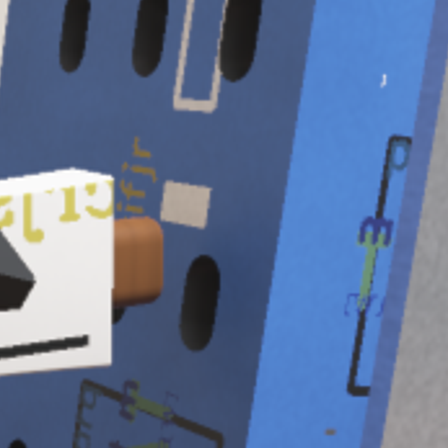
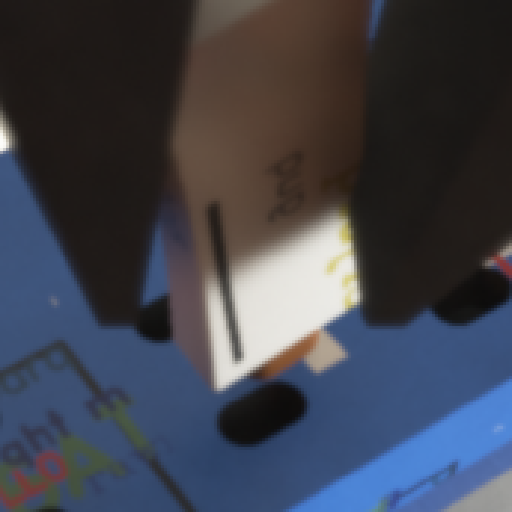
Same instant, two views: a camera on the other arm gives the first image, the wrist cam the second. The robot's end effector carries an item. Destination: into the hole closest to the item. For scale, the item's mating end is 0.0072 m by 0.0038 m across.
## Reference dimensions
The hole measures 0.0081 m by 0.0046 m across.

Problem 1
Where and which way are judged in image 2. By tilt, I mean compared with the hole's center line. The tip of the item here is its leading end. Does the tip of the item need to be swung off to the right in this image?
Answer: No.

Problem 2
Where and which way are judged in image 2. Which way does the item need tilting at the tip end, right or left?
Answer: Left

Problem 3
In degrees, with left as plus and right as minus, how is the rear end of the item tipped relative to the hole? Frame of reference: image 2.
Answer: +6°

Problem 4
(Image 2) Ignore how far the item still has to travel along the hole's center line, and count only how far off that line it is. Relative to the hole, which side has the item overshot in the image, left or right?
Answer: Right

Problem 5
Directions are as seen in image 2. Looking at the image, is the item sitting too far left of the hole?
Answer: No

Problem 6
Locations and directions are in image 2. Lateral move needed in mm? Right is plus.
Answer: -1 mm

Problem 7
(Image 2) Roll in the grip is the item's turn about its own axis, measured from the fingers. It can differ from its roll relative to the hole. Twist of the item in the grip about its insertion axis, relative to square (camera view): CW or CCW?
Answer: CCW

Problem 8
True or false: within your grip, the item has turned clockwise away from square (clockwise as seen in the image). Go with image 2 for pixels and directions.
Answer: False

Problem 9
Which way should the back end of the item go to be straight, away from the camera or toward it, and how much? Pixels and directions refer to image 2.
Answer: Away from the camera, 7 degrees.

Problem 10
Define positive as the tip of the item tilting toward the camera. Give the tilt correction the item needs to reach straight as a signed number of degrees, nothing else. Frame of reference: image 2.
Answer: 7

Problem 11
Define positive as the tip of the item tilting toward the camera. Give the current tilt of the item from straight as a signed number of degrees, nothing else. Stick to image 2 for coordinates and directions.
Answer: -7

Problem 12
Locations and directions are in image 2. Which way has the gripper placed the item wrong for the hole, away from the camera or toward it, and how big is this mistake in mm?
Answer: Away from the camera, 4 mm.

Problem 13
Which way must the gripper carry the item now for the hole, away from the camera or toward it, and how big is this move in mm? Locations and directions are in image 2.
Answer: Toward the camera, 4 mm.
